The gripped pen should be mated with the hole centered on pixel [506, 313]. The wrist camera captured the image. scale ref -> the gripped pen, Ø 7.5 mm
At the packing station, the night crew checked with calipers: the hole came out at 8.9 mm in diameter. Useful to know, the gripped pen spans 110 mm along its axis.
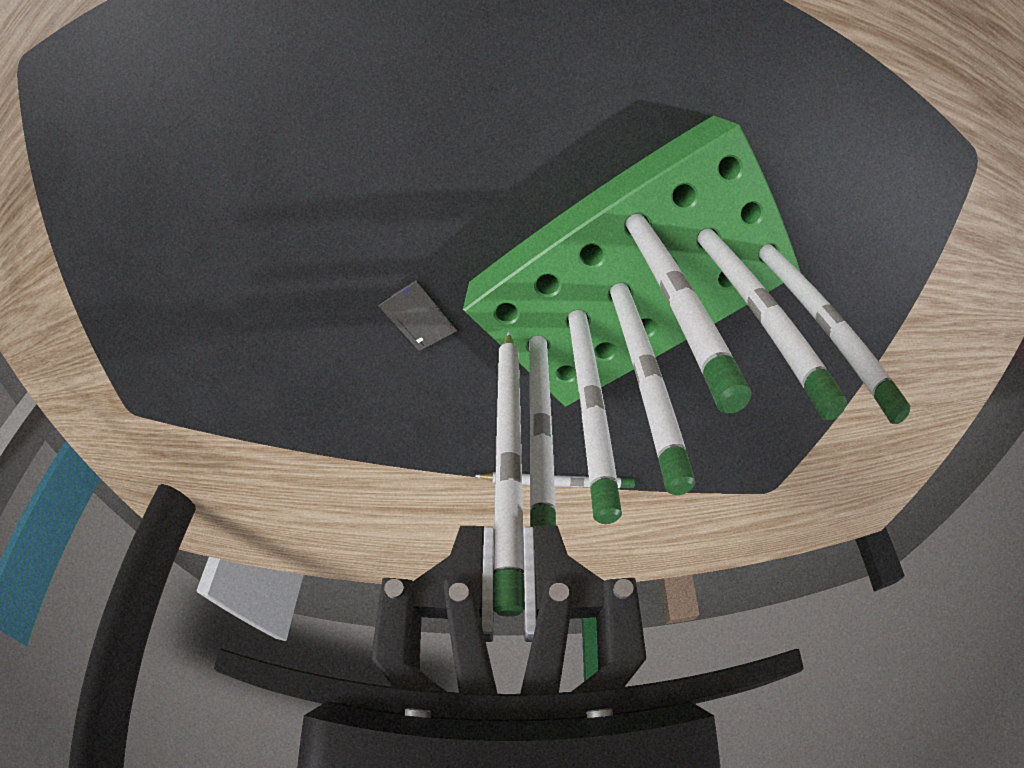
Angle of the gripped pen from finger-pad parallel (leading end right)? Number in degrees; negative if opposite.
0

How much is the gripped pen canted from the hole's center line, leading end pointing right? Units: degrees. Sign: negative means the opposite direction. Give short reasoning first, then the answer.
Leading end at (508, 332)
50 mm back along its center line: (508, 425)
If it were straight, that would be at (503, 425)
The difference has a component of 4.9 px right
At about 3.17 px/mm, that's 4.9 / 3.17 = 1.5 mm
Its rear end leans asin(1.5 / 50) = 2° that way, so its leading end points left
So: -2

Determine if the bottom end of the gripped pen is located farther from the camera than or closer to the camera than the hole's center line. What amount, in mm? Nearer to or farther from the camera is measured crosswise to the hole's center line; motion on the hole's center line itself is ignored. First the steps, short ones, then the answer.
Leading end at (508, 332), hole at (506, 313)
Gap along the axis ≈ 2.4 mm
Pushed straight in, it lands at (509, 329)
Its miss has a component of 15.8 px farther from the camera
Scale that way ≈ 2.05 px/mm
Offset = 15.8 / 2.05 = 7.7 mm
So: 7.7 mm farther
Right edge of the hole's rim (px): (517, 314)
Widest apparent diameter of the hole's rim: 22 px
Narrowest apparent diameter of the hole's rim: 19 px
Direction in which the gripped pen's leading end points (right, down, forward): [0.00, -0.67, 0.74]
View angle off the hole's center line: 33 deg
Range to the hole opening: 16.8 cm
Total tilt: 2 deg
